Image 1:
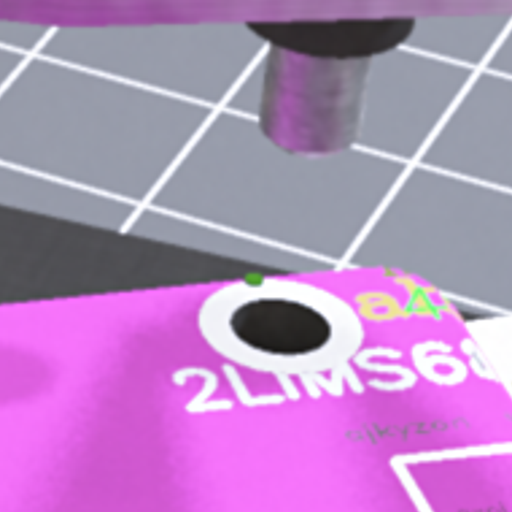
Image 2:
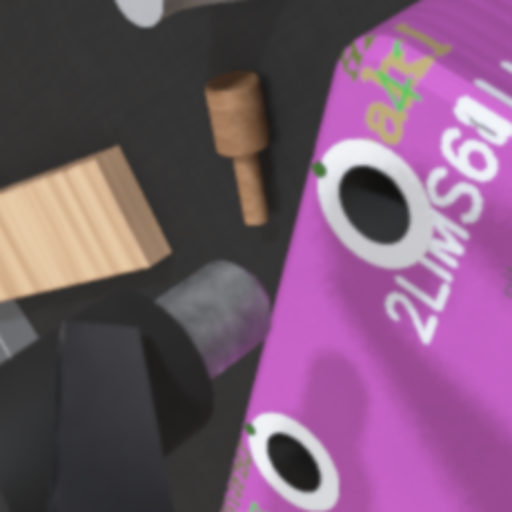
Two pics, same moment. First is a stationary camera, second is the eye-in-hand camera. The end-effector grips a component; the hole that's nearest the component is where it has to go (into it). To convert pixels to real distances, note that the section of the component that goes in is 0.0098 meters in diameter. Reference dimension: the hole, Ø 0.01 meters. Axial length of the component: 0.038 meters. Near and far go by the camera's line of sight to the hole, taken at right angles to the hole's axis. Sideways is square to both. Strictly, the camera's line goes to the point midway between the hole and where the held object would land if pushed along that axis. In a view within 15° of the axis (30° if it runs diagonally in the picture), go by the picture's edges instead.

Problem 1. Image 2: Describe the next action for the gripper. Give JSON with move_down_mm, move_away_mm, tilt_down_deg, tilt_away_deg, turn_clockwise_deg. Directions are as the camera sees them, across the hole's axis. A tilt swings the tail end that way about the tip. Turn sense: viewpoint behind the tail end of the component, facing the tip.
{"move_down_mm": 0.1, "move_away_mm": 0.0, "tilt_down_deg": 0, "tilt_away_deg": 0, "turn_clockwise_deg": 0}
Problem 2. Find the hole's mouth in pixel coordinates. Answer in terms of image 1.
x=280, y=326
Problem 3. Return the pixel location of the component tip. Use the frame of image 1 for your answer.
x=307, y=138
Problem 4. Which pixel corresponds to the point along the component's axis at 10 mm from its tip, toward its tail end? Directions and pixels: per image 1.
x=320, y=49
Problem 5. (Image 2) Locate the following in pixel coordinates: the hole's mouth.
x=373, y=205
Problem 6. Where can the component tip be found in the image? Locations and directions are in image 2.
x=244, y=295
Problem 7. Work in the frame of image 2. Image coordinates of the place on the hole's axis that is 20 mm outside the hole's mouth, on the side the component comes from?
x=256, y=288
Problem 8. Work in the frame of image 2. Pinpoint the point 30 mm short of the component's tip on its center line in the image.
x=33, y=447
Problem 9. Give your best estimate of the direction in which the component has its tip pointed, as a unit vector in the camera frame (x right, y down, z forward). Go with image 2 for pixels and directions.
[0.71, -0.49, 0.51]
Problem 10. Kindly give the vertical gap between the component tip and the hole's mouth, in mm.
21.8 mm
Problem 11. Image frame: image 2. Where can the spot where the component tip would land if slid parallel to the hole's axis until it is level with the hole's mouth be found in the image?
x=373, y=204
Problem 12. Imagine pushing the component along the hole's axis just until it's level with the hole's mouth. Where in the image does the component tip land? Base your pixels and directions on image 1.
x=280, y=326
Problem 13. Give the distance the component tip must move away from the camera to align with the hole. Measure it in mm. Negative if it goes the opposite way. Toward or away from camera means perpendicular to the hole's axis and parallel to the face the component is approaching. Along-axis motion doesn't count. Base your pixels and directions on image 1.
-0.1
